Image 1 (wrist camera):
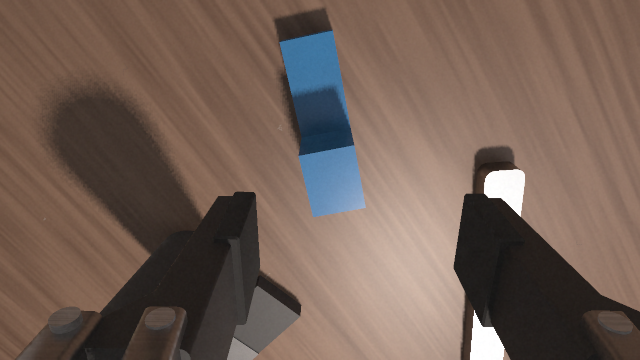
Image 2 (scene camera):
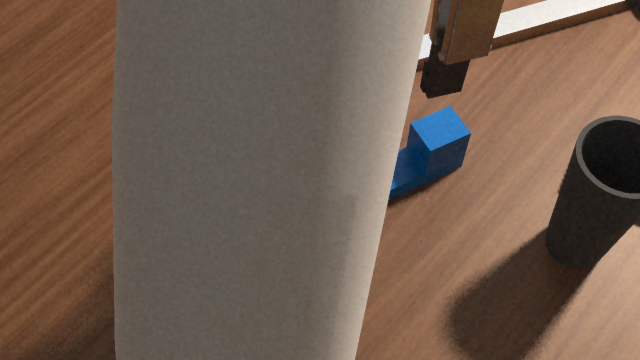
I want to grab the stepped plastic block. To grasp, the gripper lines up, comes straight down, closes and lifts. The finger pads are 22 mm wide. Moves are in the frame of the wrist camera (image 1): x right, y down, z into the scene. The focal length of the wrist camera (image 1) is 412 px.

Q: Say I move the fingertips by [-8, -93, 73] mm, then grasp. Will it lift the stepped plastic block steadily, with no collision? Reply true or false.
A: false

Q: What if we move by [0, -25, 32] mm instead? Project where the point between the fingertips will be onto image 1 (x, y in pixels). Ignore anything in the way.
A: [349, 152]
